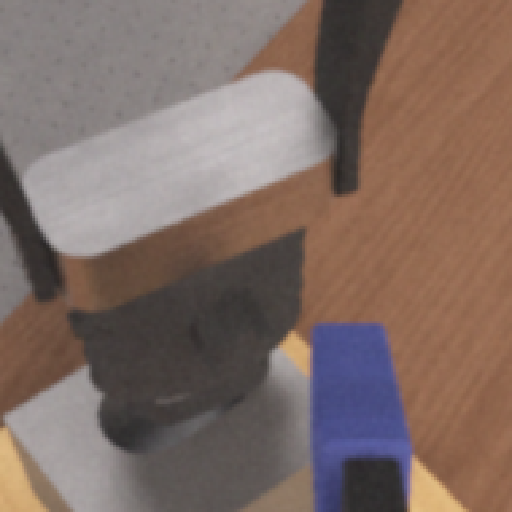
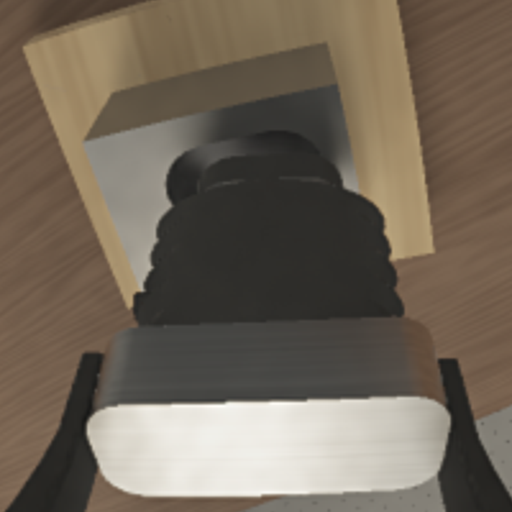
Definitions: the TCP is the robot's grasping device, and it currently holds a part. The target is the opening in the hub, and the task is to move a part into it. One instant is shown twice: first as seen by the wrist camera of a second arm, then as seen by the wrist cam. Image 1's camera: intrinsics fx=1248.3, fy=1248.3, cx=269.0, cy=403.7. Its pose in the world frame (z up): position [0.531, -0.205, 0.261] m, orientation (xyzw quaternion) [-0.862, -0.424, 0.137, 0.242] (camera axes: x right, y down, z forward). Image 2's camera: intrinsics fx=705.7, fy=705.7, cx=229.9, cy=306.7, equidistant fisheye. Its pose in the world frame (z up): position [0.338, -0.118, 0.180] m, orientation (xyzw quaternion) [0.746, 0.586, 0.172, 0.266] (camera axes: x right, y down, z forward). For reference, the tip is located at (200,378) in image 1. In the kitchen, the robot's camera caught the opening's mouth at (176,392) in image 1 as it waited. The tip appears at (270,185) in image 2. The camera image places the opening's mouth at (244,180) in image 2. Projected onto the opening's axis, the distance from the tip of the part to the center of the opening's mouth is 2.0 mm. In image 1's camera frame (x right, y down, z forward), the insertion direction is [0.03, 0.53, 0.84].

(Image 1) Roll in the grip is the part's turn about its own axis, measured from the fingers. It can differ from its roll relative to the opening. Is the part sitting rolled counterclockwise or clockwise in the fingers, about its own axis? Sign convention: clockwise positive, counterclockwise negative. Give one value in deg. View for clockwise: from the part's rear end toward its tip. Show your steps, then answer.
Across its tip, its midline runs from (136,407) to (262,350)
Square in the fingers, that would run from (134,403) to (264,354)
So it's rolled about 4° counterclockwise
So: -4
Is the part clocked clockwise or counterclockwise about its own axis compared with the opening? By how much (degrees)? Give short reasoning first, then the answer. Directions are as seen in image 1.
Across its tip, its midline runs from (136,407) to (262,350)
Matched to the opening, that would run from (142,415) to (256,342)
So it's rolled about 10° clockwise
So: Clockwise, 10 degrees
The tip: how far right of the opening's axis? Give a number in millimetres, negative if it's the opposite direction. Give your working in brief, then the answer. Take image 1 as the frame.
Tip at (200,378), opening at (176,392)
Gap along the axis ≈ 2.0 mm
Pushed straight in, it lands at (201,383)
Its miss has a component of 26.0 px right
Scale that way ≈ 4.8 px/mm
Offset = 26.0 / 4.8 = 5.4 mm
So: 5.4
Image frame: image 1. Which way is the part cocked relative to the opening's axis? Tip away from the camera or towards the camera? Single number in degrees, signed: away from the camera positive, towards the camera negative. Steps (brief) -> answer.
If it were straight, the part would be seen about 34° from end-on
It's seen about 30° from end-on
Its rear end leans 34 - 30 = 4° towards the camera, so its tip points away from the camera
So: 4
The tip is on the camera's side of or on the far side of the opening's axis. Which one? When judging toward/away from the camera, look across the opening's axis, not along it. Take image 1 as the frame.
Far side
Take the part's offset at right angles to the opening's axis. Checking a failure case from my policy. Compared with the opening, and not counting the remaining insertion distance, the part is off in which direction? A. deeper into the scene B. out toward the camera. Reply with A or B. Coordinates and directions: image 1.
A
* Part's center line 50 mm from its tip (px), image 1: (188,235)
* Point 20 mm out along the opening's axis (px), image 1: (166,337)
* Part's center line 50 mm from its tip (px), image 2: (269,350)
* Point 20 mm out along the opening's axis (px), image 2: (240,226)
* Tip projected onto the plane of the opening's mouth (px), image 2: (270,181)
